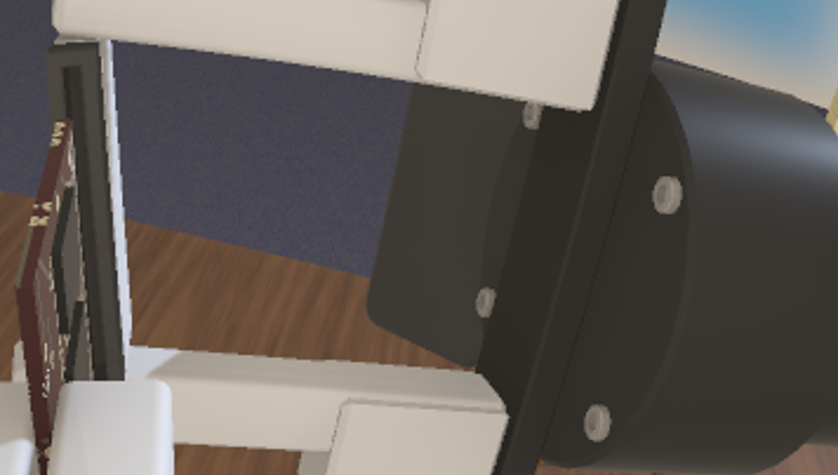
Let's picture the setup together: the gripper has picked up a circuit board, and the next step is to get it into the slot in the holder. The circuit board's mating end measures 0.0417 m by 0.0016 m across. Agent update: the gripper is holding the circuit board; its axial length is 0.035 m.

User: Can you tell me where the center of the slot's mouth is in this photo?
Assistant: (85,233)

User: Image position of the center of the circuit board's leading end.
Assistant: (78,280)

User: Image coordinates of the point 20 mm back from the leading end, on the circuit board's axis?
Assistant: (62,380)

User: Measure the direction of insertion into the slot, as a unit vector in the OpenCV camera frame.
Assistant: [0.00, -0.47, 0.89]

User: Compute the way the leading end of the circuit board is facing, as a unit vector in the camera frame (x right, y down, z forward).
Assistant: [-0.01, -0.60, 0.80]

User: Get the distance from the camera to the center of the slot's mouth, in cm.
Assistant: 14.3 cm

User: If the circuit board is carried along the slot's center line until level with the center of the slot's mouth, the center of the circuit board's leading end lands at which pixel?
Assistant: (85,253)

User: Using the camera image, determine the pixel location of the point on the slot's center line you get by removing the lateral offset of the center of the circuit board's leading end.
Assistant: (77,258)

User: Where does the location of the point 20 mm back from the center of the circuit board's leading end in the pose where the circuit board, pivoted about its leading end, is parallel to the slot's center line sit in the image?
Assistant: (58,353)

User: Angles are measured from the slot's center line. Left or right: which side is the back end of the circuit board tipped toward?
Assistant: Right

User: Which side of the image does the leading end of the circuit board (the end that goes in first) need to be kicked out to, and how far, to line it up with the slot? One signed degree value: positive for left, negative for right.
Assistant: -3.2°

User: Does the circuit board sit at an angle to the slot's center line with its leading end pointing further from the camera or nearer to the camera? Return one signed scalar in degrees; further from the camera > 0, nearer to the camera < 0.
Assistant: -8.8

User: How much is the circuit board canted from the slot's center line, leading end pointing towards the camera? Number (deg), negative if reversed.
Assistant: 8.8

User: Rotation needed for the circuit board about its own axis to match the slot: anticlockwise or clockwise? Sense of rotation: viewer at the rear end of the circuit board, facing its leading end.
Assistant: anticlockwise

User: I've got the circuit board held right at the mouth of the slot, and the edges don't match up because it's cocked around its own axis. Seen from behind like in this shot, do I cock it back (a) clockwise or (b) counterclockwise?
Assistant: b

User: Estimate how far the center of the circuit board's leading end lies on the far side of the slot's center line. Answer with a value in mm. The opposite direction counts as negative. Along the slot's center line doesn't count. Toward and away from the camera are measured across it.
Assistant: 2.6

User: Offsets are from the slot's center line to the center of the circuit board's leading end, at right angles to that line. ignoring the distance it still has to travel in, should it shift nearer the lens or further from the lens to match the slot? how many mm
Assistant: nearer the lens, 2.6 mm
